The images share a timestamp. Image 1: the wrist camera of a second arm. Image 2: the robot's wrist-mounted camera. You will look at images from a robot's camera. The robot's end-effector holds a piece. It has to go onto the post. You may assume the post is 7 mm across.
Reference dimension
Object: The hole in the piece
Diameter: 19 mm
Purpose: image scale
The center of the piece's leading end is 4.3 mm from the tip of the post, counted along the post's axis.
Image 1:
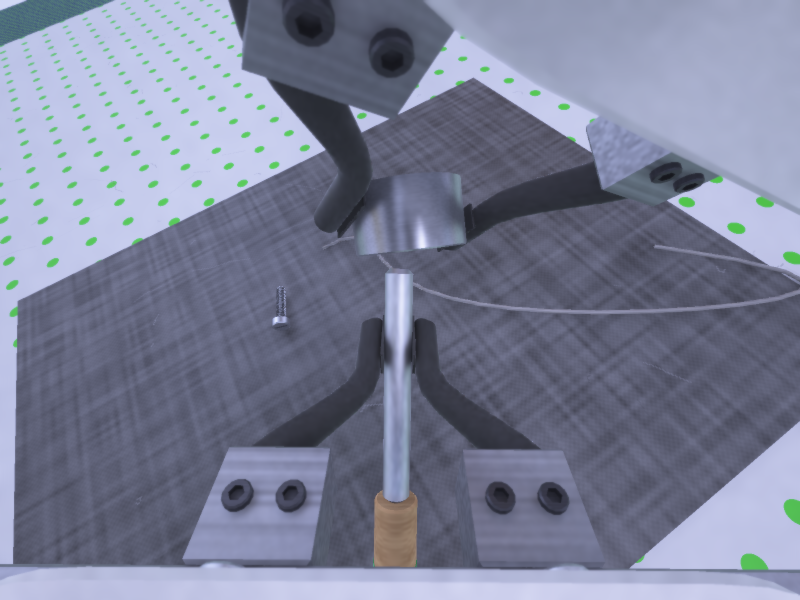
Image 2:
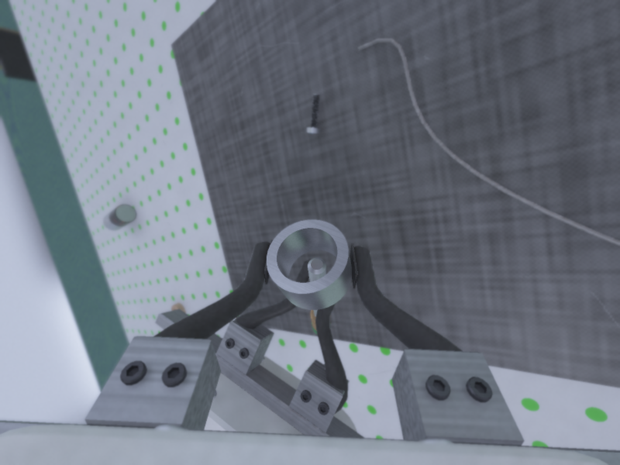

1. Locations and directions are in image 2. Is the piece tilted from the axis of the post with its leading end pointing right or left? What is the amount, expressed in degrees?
9° right
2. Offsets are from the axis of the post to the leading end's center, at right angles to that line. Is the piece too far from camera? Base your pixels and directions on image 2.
No
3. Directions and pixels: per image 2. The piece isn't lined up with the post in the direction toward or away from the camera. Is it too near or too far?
Too near
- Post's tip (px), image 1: (399, 268)
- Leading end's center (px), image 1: (411, 250)
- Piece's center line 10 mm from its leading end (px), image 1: (406, 206)
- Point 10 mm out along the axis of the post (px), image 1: (399, 228)
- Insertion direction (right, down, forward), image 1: [-0.02, 1.00, 0.07]
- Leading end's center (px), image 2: (315, 274)
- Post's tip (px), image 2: (316, 264)
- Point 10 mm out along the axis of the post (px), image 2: (315, 251)
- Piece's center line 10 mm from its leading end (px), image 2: (309, 260)
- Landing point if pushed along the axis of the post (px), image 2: (316, 279)
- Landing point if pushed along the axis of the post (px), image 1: (410, 268)
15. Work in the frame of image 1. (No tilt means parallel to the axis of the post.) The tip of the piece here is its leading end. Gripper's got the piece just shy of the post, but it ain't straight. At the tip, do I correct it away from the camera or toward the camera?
Toward
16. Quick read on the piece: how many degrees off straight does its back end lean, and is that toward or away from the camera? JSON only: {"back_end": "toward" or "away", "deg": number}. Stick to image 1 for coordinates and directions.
{"back_end": "toward", "deg": 4}
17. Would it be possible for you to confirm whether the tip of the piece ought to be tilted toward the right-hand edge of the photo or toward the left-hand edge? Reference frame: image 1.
It ought to be tilted toward the left-hand edge.
